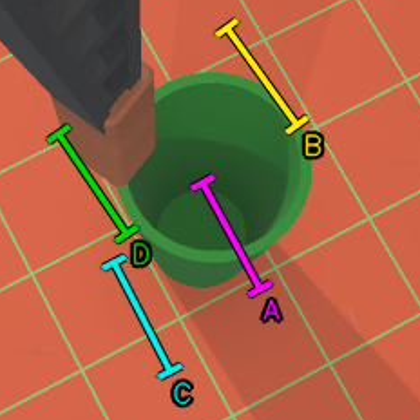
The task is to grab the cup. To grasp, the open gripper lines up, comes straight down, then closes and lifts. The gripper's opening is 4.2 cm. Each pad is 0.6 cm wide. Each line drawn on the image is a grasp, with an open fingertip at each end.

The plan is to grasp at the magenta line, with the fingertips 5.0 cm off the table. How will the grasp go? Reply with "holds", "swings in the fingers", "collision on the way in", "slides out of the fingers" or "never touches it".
holds
